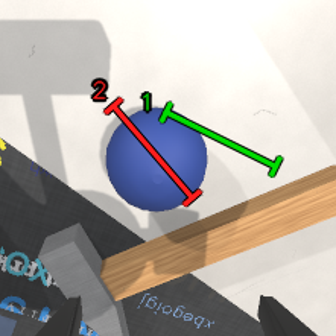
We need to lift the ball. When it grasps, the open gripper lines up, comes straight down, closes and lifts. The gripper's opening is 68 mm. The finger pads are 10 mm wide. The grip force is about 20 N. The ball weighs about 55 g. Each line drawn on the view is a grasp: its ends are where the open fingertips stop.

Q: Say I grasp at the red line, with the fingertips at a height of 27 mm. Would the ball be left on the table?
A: No.
